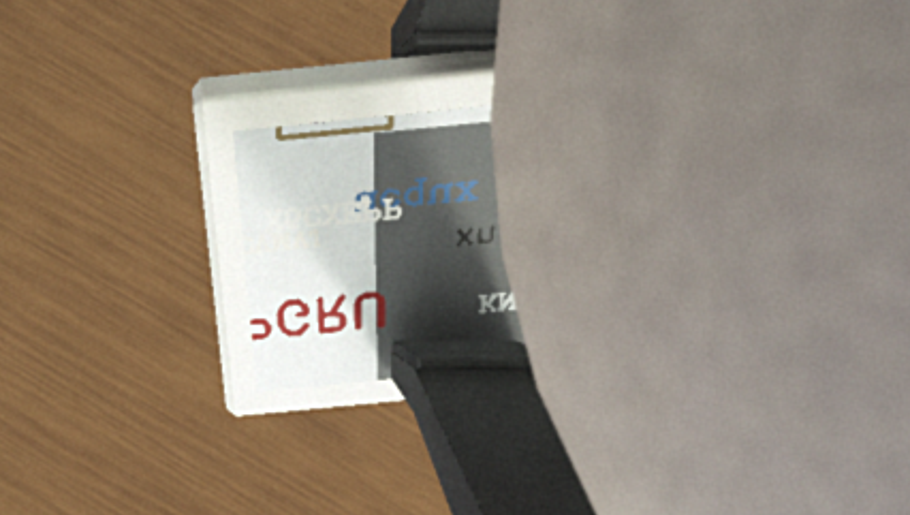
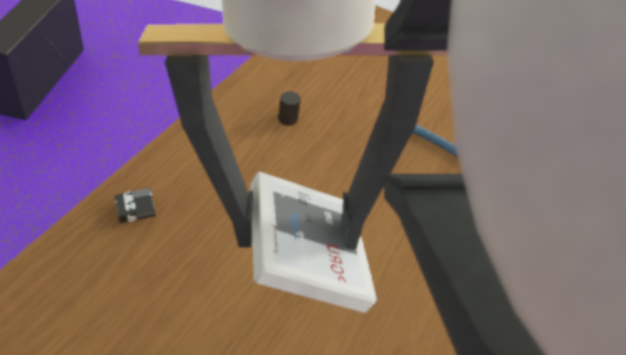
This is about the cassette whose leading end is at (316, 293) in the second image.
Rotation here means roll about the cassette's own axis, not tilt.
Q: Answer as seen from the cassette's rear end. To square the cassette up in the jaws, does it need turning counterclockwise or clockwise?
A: clockwise

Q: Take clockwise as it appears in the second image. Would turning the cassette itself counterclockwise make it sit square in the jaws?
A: yes

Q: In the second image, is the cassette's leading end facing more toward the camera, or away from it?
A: toward
